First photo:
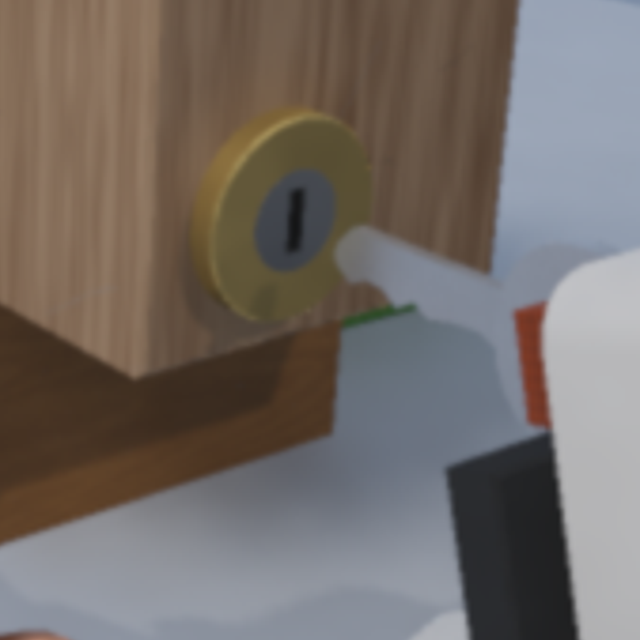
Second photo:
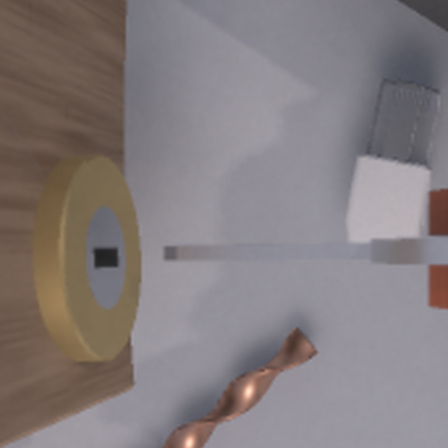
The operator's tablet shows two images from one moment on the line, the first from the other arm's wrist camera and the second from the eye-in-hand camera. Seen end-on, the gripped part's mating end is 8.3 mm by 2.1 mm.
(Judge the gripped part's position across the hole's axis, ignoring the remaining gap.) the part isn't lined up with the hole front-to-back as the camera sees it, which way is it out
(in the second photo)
back, away from the camera
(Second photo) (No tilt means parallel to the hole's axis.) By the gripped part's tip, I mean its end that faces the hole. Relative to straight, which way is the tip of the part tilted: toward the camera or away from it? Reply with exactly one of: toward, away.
away
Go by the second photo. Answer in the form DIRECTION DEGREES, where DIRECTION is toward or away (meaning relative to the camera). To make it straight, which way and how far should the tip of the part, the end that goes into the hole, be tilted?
toward 1.6
